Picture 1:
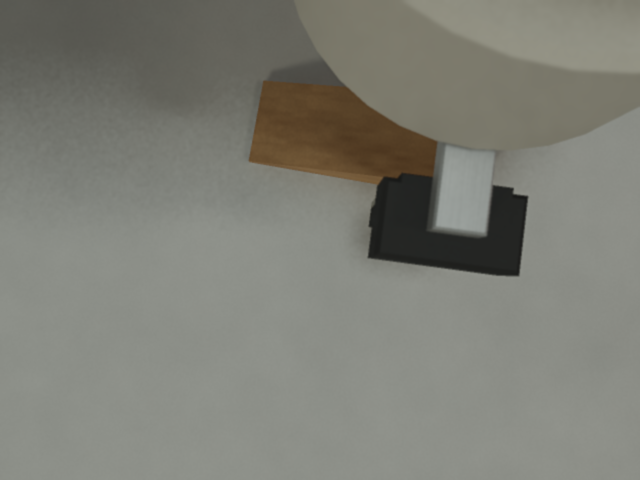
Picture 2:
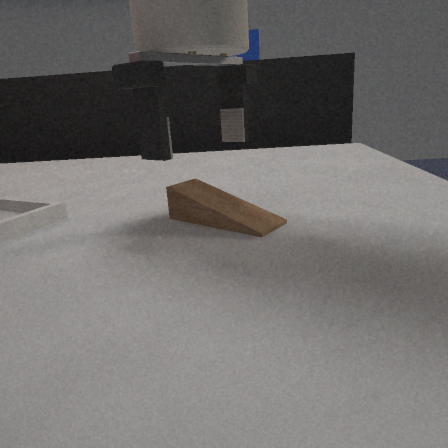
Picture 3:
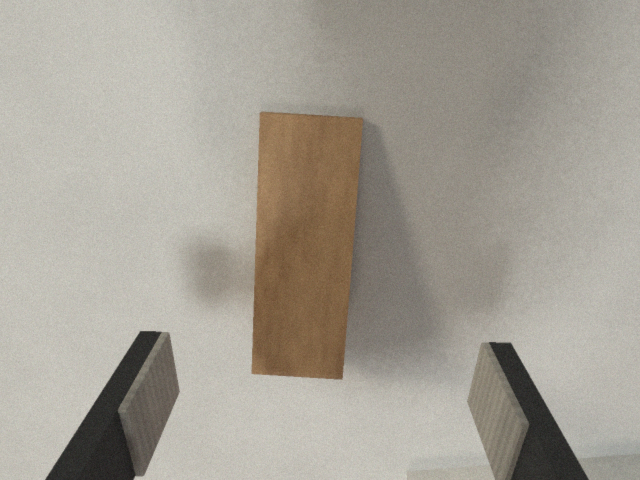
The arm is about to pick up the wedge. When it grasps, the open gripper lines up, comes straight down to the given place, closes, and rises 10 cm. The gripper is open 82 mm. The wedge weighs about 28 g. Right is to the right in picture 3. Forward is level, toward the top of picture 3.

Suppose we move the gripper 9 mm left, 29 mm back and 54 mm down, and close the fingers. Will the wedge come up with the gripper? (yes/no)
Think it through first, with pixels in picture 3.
Open fingertips: [207, 324] and [402, 330]
Their height above the table: 3 mm
Way in: clear.
The fingers overlap it by 24 mm from their tips.
Width at the pads: 33 mm
Once gripped, the pads press on it head-on.
Weight: about 28 g
Center of mass: [303, 276], 29 mm horizontally from the middle of where it's gripped
The pads can hold that.
Answer: yes

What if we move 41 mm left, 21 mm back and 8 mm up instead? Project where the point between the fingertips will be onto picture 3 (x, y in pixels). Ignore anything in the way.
[179, 441]

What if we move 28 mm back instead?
[323, 437]

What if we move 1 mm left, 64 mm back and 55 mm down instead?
[324, 386]
